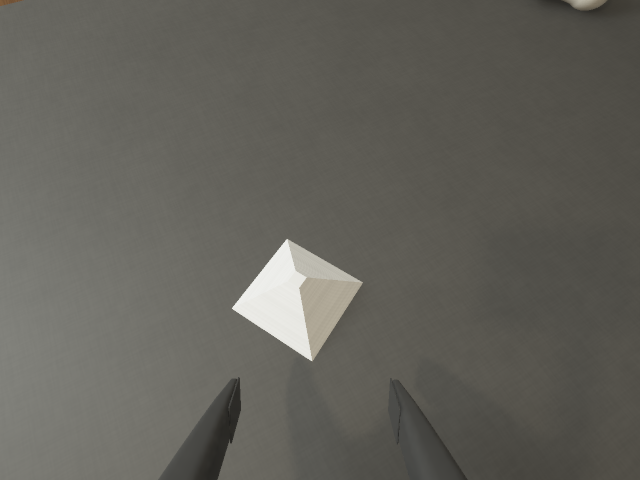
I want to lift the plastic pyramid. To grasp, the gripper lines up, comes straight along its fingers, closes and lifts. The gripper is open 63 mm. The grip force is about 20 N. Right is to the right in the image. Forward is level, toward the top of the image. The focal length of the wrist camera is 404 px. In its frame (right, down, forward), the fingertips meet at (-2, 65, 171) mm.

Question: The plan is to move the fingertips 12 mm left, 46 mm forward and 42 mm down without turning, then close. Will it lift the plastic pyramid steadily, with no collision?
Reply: No
